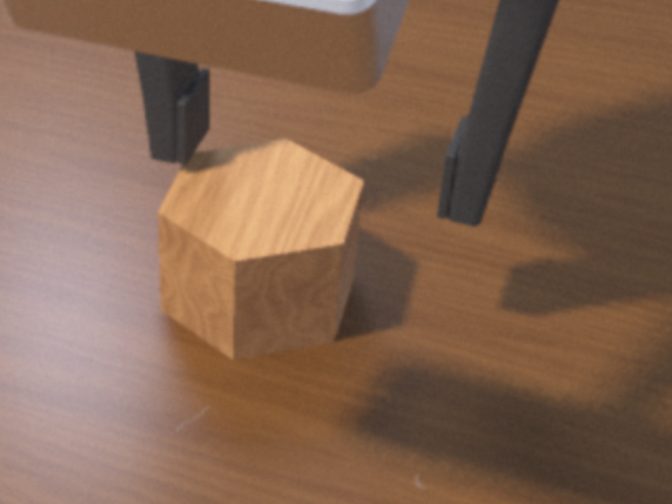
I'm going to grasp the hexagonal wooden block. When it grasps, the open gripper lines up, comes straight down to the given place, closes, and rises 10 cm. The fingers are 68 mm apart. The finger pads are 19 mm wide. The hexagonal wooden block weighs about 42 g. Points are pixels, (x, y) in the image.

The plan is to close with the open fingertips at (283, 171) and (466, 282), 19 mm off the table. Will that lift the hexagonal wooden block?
No
